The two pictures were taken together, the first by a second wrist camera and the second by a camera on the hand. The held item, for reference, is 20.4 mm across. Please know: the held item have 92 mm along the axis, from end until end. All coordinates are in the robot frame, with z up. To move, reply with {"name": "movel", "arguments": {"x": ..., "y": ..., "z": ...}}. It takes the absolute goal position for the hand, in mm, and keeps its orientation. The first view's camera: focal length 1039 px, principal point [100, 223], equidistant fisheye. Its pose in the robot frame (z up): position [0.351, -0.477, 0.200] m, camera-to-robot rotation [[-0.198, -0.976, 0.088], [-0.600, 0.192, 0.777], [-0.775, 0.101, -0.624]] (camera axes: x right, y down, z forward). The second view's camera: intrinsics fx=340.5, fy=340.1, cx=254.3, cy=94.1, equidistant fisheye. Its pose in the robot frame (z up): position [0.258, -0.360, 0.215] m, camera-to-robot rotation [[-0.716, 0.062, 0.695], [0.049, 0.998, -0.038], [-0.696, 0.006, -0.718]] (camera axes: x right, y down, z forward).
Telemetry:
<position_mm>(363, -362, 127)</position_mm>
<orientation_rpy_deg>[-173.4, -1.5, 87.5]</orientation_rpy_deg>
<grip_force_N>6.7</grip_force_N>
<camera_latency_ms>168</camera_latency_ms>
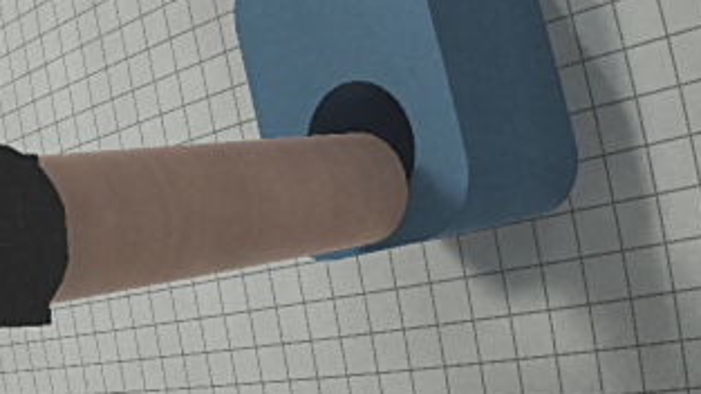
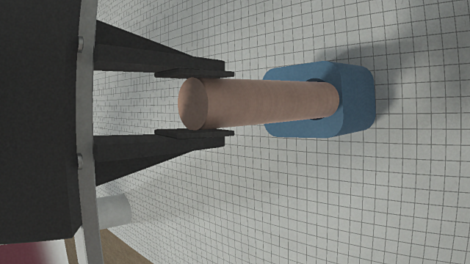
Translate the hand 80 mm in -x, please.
{"name": "movel", "arguments": {"x": 283, "y": -362, "z": 127}}
